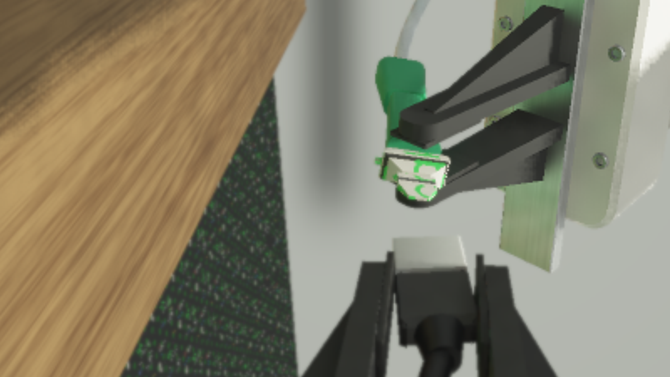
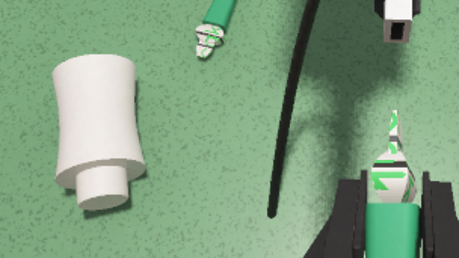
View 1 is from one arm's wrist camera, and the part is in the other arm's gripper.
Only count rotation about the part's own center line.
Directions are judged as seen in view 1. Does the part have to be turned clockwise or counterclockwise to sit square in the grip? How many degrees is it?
8.1° counterclockwise
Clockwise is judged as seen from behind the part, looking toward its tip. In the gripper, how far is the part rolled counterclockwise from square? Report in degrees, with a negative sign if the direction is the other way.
8.1
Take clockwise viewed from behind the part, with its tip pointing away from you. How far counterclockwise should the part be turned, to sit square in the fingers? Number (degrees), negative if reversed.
-8.1
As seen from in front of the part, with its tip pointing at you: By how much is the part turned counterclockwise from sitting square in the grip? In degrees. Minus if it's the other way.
-8.1
